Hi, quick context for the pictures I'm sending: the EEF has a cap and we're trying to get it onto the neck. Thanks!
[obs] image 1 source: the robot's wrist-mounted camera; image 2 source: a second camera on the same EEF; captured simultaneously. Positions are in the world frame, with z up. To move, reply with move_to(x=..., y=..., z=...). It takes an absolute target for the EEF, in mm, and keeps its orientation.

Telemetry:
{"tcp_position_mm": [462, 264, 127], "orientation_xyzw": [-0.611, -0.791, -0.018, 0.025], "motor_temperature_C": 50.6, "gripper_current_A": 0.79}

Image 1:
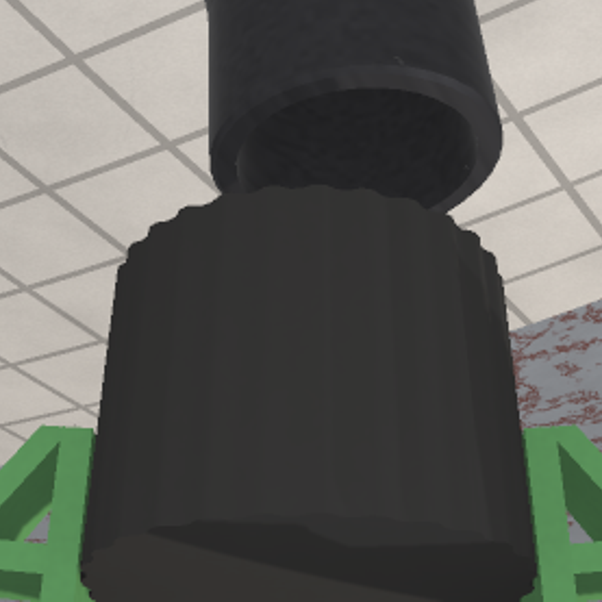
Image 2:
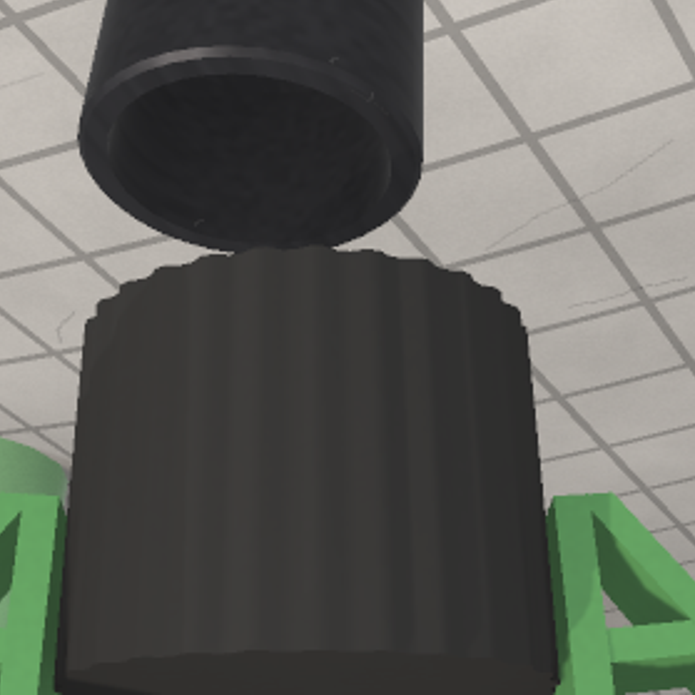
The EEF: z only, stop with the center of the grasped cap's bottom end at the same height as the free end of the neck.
move_to(x=462, y=264, z=112)
